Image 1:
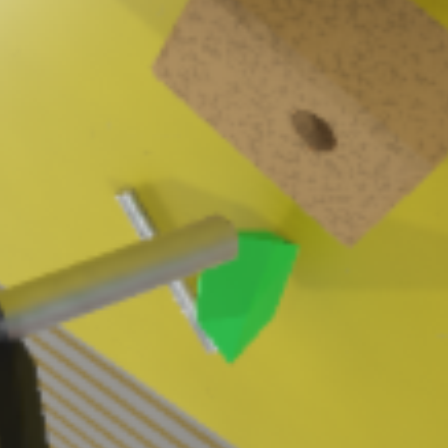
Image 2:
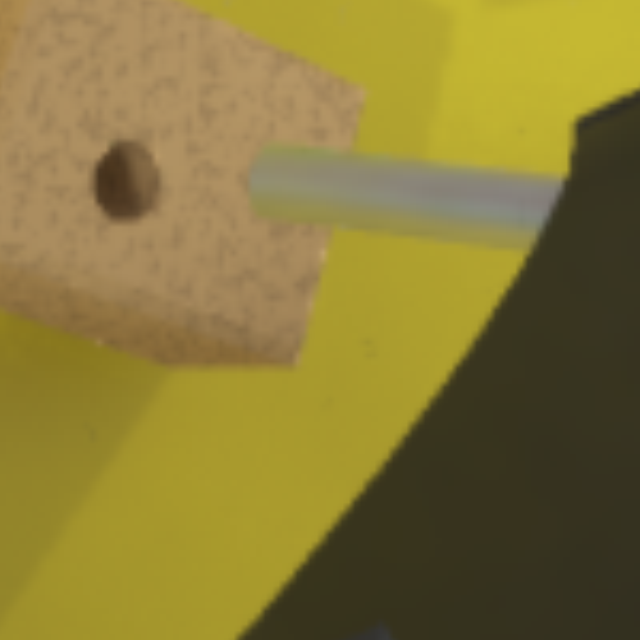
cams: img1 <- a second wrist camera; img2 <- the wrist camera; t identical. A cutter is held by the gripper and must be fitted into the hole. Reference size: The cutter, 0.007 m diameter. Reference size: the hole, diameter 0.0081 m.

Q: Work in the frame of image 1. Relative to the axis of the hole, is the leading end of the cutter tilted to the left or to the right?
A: right

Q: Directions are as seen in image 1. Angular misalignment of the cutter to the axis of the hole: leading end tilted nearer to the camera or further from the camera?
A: further

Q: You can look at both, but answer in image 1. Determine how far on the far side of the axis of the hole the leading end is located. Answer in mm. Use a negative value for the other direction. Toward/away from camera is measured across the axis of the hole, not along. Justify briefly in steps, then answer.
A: Image 1: leading end at x=227, y=235, hole at x=312, y=132
Image 2: leading end at x=263, y=179, hole at x=129, y=180
Let g be the gap along the axis, d the offset away from image 1's camera, and s the offset to the right in image 1
s ≈ 1.6 mm
In image 1 it looks 19.3 mm out along the axis: 0.82 g + 0.57 d = 19.3
In image 2 it looks 1.3 mm across the axis (down is positive): -0.9 d - 0.43 s = 1.3
Solving: g = 25.1 mm, d = -2.2 mm
So: -2.2
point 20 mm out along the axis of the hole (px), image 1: x=234, y=211
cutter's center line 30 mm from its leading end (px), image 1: x=46, y=301
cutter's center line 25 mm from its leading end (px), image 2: x=501, y=208
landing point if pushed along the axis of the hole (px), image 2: x=109, y=195
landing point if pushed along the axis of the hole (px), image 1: x=325, y=134

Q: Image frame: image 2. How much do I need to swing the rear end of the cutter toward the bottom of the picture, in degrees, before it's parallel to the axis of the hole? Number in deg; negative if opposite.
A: -11

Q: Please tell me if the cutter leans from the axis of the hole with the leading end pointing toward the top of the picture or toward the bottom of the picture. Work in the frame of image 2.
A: up

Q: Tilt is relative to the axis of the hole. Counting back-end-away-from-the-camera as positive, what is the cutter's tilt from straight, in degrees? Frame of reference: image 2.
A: 19 degrees

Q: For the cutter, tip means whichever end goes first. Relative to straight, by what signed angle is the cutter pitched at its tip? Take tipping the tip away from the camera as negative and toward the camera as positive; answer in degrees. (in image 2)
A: +19°

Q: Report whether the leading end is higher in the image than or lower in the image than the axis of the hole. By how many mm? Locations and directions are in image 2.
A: lower, 1.3 mm

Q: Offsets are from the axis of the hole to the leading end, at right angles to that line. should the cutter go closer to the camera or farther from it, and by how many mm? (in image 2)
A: farther from the camera, 2.4 mm
